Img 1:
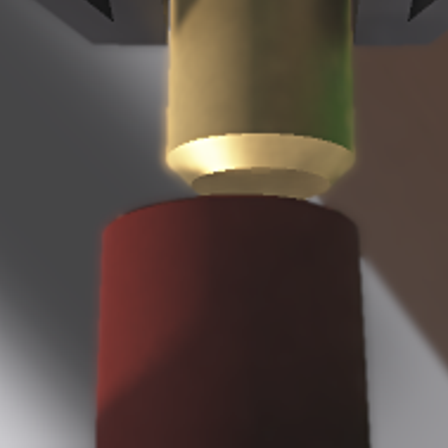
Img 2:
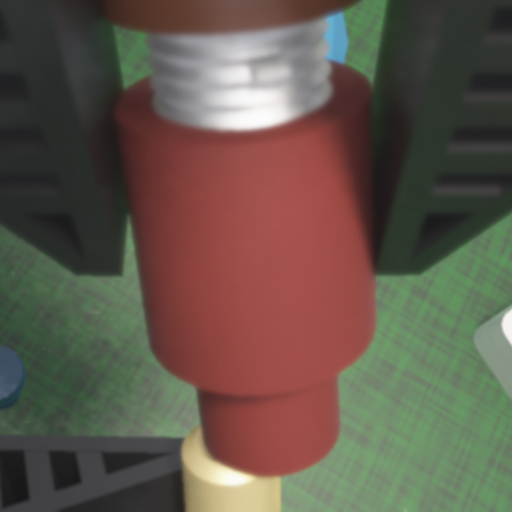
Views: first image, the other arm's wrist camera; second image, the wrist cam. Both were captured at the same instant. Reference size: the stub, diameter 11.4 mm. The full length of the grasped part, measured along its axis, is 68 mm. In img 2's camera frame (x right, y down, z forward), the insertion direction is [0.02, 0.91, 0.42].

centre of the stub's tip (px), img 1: [260, 186]
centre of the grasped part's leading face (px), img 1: [231, 232]
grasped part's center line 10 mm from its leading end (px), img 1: [232, 402]
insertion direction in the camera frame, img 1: [0.00, -0.89, 0.45]
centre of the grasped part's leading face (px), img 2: [271, 427]
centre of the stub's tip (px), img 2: [230, 437]
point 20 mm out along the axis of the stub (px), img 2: [224, 292]
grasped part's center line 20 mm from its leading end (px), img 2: [258, 279]
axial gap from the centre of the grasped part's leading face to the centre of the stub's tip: 0.17 cm
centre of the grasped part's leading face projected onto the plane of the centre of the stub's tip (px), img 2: [271, 439]
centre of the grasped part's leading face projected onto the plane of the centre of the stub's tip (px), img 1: [231, 204]

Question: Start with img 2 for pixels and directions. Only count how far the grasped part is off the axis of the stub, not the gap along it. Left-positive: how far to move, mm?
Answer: 4.7 mm

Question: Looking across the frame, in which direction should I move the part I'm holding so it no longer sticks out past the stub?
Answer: To the left.

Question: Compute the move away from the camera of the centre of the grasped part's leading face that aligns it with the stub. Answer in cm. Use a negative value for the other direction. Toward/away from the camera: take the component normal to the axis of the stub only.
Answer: 0.05

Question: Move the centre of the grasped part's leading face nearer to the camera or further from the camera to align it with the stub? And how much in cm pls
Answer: further, 0.05 cm

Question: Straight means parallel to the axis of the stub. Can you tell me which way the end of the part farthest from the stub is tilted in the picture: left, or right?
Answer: Left

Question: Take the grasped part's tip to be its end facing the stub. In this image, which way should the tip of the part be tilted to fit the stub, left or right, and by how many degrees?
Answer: Left, 3 degrees

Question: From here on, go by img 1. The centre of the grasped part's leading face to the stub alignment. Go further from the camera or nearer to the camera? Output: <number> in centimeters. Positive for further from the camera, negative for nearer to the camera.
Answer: -0.44
